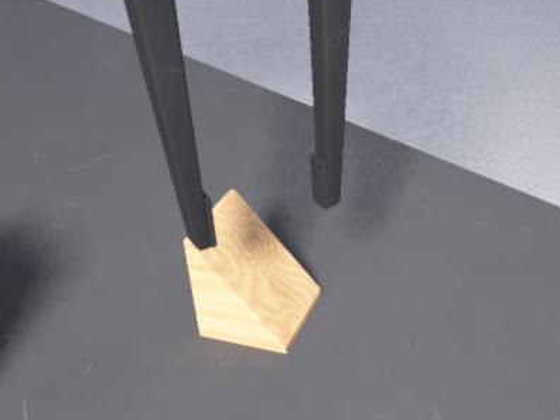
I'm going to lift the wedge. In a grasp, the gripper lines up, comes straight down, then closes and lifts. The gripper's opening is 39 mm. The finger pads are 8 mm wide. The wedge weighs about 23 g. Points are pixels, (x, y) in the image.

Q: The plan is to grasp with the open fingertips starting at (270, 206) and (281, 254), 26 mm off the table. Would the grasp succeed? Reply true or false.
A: false
